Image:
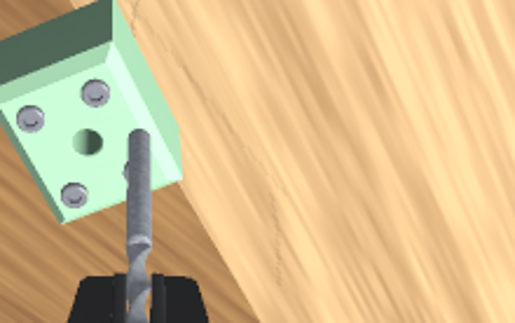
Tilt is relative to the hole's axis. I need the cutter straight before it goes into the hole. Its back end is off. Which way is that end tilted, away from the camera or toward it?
Toward the camera.
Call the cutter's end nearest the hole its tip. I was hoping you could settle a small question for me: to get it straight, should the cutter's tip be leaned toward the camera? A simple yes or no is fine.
Yes
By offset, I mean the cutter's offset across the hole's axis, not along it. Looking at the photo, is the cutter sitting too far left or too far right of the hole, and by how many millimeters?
Too far right, 8 mm
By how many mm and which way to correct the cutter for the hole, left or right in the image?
8 mm left
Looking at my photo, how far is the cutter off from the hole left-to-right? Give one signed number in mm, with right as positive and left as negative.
+8 mm
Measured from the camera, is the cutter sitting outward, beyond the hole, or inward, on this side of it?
Inward
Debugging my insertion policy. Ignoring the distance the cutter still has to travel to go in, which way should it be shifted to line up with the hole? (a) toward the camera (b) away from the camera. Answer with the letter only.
b
